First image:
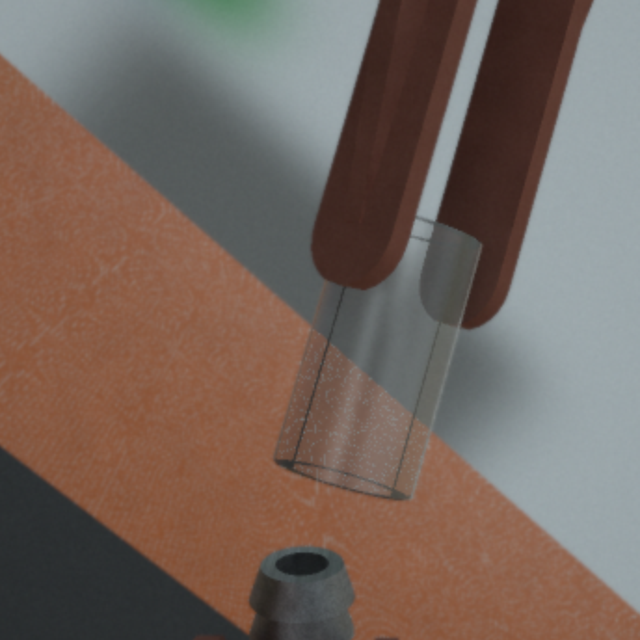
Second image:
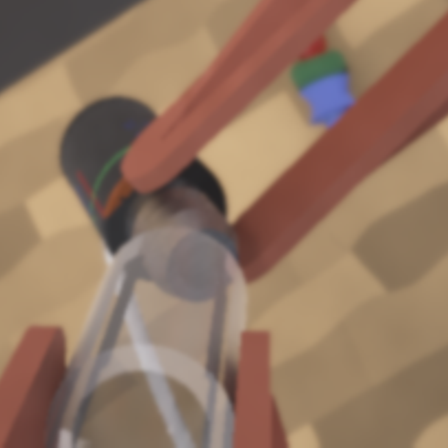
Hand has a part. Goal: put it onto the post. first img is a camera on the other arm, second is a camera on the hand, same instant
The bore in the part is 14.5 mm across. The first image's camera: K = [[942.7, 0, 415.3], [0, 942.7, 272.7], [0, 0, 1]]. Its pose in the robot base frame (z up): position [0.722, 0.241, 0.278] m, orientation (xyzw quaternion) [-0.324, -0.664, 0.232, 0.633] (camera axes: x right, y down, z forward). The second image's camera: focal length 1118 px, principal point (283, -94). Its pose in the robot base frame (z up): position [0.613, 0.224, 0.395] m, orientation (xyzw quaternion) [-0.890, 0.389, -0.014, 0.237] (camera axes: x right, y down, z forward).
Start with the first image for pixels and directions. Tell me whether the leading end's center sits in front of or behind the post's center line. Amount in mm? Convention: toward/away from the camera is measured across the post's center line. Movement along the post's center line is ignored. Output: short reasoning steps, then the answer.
The first image: leading end at (342, 479), post at (302, 563)
The second image: leading end at (173, 298), post at (202, 265)
Let g be the gap along the axis, d the offset away from the first image's camera, and s the offset to the right in the first image
s ≈ 5.3 mm
In the first image it looks 10.8 mm out along the axis: 0.91 g + 0.42 d - 0.01 s = 10.8
In the second image it looks -5.7 mm across the axis (right is positive): -0.98 d - 0.21 s = -5.7
Solving: g = 9.8 mm, d = 4.7 mm
So: 4.7 mm behind

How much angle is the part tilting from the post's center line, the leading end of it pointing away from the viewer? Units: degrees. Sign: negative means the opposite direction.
-13

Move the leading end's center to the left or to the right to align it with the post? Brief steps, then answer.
Leading end at (342, 479), post at (302, 563)
Gap along the axis ≈ 9.8 mm
Pushed straight on, it lands at (341, 547)
Its miss has a component of 39.4 px to the right
Scale that way ≈ 7.42 px/mm
Offset = 39.4 / 7.42 = 5.3 mm
So: Left

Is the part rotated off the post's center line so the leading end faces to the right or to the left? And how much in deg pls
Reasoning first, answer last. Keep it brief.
Leading end at (342, 479)
30 mm back along its center line: (402, 270)
If it were straight, that would be at (344, 262)
The difference has a component of 60.7 px to the right
At about 7.33 px/mm, that's 60.7 / 7.33 = 8.3 mm
Its rear end leans asin(8.3 / 30) = 16° that way, so its leading end points to the left
So: 16 degrees left

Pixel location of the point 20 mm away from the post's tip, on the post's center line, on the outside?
(302, 417)

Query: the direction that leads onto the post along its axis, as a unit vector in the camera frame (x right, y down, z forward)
[-0.02, 0.99, 0.14]

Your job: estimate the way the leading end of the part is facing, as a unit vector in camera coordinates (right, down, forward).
[-0.27, 0.96, -0.11]

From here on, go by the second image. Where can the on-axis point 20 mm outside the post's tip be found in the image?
(247, 323)

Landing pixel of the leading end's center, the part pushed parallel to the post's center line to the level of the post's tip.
(155, 270)

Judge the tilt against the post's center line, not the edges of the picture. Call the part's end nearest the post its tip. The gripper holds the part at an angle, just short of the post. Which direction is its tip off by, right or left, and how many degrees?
Right, 21 degrees

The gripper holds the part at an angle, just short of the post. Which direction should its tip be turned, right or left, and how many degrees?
Left, 21 degrees
